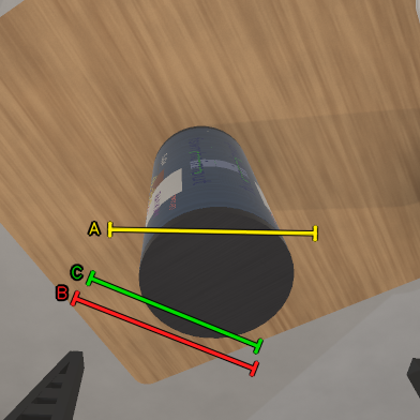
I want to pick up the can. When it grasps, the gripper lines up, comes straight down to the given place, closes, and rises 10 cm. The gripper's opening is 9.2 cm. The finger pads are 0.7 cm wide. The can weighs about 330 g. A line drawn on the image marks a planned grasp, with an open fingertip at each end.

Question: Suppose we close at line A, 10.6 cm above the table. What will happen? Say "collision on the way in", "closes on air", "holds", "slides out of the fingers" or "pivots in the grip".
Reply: holds
